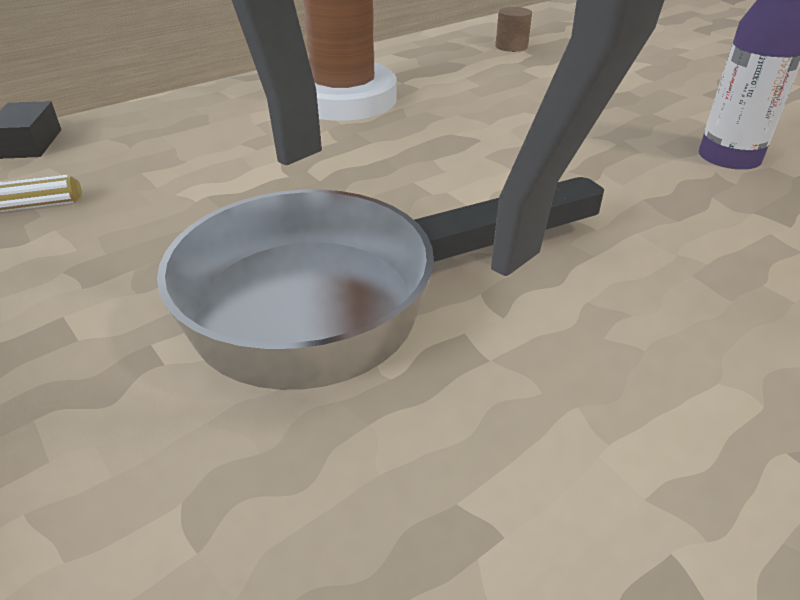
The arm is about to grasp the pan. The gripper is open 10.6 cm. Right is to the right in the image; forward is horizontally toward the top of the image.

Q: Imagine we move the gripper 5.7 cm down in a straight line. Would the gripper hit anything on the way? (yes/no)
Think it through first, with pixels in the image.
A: Path of the gripper's tip: [394, 200] to [395, 314]
Height above the table: 8.5 cm to 2.8 cm
Nothing is in the way.
Answer: no
